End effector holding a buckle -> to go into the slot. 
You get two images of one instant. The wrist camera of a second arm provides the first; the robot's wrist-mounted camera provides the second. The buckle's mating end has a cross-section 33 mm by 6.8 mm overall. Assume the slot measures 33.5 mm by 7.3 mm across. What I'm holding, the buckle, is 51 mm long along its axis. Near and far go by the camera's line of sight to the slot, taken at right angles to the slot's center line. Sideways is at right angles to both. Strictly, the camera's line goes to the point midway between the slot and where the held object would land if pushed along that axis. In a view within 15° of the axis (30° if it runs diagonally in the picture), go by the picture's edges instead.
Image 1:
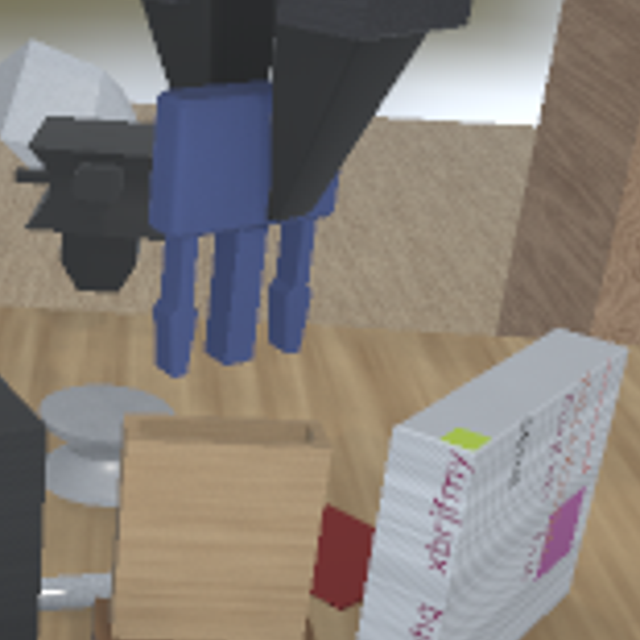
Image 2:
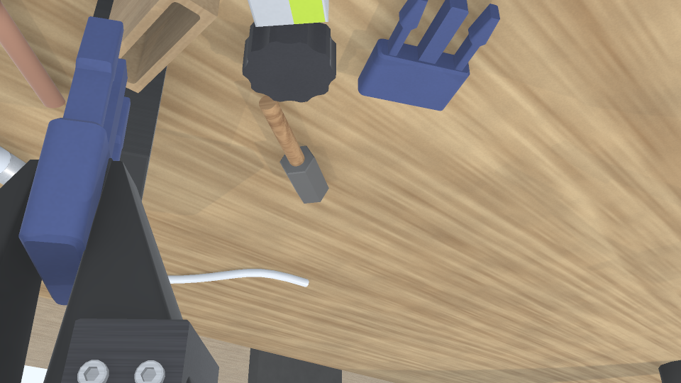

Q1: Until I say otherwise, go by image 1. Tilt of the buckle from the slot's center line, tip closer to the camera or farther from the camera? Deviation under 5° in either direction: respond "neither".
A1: neither

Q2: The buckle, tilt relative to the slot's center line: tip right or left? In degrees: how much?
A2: 0.2° right

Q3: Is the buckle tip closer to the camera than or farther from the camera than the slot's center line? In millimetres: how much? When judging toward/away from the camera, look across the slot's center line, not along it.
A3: 8 mm farther

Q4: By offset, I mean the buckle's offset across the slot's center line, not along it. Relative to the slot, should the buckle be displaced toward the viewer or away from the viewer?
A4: Toward the viewer

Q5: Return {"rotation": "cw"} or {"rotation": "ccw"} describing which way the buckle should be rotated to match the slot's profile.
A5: {"rotation": "cw"}

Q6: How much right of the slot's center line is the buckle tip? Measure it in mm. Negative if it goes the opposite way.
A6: -1

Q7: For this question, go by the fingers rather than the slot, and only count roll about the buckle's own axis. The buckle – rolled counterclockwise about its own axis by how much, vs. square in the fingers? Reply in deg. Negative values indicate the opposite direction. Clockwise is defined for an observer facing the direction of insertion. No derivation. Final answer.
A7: -13.1
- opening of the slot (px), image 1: (225, 430)
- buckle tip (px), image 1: (228, 358)
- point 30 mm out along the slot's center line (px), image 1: (242, 278)
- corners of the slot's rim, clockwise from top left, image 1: (136, 418), (310, 425), (316, 442), (138, 434)
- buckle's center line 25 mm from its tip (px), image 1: (241, 231)
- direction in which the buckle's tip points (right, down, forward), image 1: [-0.04, 0.88, 0.48]
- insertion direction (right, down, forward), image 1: [-0.05, 0.89, 0.46]
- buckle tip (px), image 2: (111, 65)
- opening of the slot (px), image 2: (152, 46)
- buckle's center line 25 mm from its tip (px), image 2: (90, 159)
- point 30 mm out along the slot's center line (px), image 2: (130, 148)
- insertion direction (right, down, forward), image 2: [0.00, -0.87, 0.49]
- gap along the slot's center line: 11 mm
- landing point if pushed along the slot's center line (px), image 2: (120, 28)
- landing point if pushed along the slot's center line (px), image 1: (222, 411)
